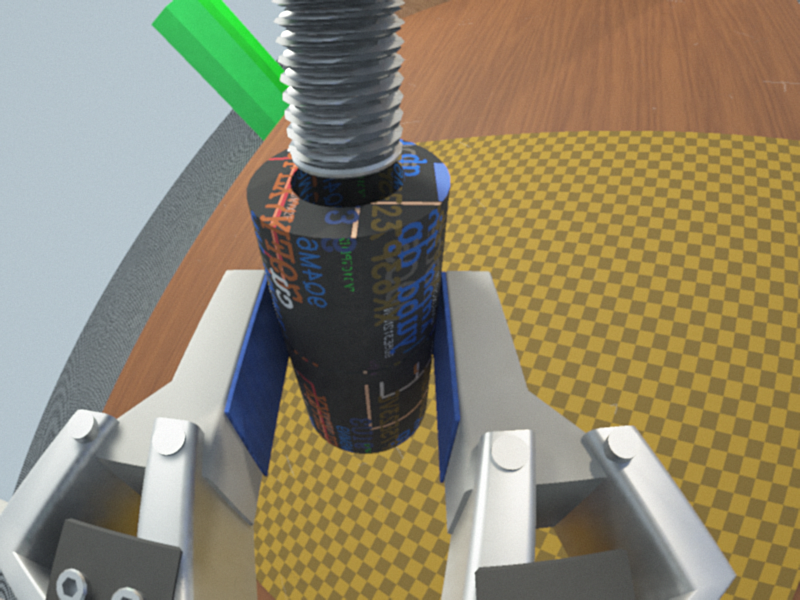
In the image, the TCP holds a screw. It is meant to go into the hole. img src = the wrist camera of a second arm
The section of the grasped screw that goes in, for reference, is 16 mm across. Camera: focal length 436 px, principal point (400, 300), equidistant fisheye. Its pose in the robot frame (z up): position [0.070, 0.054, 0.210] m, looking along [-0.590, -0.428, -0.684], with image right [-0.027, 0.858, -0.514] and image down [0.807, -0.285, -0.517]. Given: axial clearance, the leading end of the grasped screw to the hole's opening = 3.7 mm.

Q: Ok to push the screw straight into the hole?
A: Yes. It's lined up and straight, so slide it straight in.
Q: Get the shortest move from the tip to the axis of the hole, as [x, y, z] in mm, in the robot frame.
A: [0.0, -0.1, 0.1]
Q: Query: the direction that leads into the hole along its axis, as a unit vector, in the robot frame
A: [0.13, -0.51, -0.85]
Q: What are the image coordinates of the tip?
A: (346, 153)
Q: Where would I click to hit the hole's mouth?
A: (347, 175)
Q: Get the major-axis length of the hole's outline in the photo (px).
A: 115 px
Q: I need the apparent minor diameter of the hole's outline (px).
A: 57 px
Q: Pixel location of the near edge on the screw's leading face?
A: (348, 178)
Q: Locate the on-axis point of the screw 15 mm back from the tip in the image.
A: (340, 51)
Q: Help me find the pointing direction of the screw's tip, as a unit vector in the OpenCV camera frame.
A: [-0.01, 0.69, 0.72]
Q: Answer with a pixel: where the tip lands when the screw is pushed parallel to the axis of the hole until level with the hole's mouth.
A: (348, 175)
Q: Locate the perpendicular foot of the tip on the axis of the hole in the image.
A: (345, 153)
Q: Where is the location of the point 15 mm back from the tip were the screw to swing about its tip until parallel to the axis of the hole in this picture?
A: (340, 51)
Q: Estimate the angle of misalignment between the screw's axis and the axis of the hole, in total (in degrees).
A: 0°
